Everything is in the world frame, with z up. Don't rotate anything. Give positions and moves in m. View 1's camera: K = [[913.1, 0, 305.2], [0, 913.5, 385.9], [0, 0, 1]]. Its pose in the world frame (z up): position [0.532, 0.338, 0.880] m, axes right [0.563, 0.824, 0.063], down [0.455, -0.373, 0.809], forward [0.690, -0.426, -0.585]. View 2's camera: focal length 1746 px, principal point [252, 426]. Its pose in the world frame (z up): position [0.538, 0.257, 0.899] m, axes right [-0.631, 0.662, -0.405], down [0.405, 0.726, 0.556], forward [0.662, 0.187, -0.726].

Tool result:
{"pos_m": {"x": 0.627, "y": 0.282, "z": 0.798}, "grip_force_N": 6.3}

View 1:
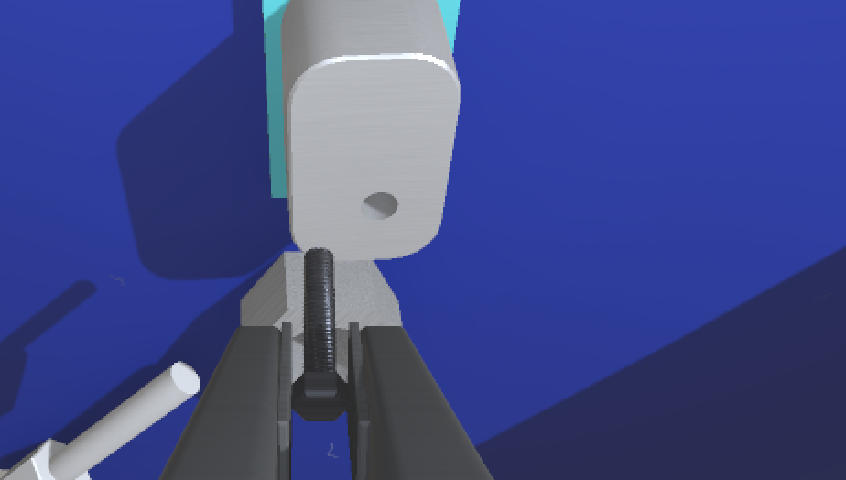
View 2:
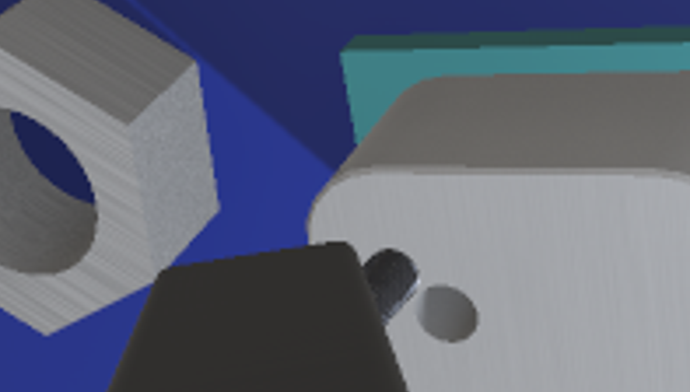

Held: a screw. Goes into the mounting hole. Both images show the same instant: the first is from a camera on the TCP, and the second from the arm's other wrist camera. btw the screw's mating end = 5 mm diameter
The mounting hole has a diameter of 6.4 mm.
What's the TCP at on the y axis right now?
0.282 m
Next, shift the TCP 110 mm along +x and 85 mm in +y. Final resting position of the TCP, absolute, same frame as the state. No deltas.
{"x": 0.737, "y": 0.367, "z": 0.798}
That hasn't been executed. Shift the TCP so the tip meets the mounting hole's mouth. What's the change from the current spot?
{"x": 0.007, "y": 0.009, "z": -0.012}
